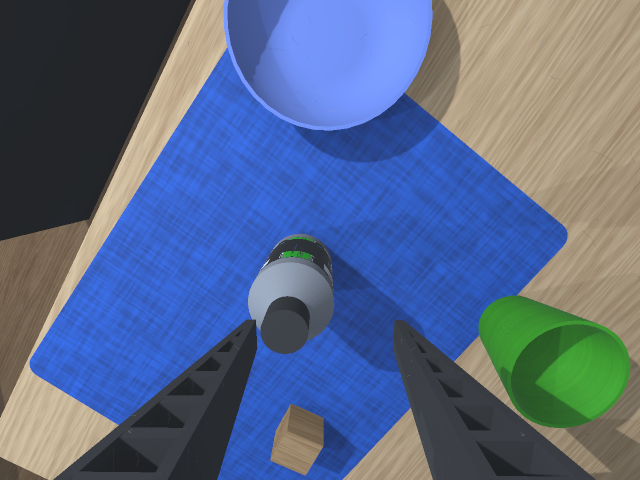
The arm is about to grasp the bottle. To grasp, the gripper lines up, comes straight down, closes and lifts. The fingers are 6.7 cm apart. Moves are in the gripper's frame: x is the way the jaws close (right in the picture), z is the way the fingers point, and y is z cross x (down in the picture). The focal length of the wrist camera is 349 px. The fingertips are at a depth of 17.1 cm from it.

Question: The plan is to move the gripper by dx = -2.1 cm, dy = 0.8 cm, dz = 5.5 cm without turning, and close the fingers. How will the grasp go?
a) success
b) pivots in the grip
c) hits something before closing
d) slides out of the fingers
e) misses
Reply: a

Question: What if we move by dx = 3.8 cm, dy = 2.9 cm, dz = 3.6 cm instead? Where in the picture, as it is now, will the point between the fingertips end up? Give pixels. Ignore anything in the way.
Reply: (388, 350)

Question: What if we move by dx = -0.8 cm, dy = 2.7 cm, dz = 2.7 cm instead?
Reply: (311, 354)

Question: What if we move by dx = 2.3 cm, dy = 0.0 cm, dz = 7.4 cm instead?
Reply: (358, 282)

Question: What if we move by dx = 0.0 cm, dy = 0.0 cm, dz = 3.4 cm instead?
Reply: (325, 306)
